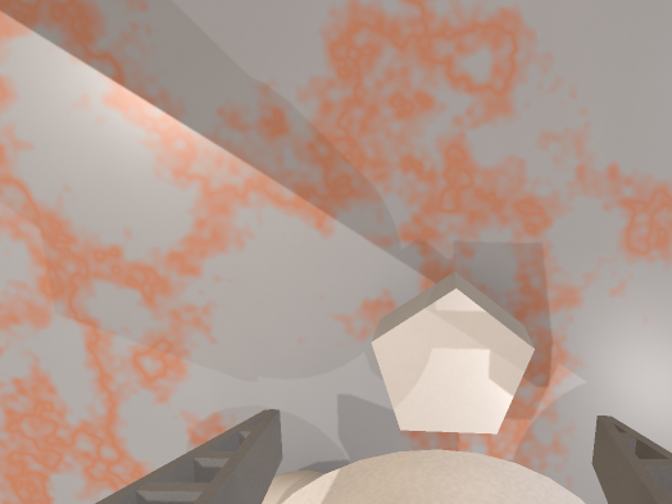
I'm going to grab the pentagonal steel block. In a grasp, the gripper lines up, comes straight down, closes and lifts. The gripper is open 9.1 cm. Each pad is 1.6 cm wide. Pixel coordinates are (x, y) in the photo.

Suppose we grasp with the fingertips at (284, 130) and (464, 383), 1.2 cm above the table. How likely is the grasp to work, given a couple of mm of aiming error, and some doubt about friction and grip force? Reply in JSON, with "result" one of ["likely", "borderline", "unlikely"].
{"result": "unlikely"}
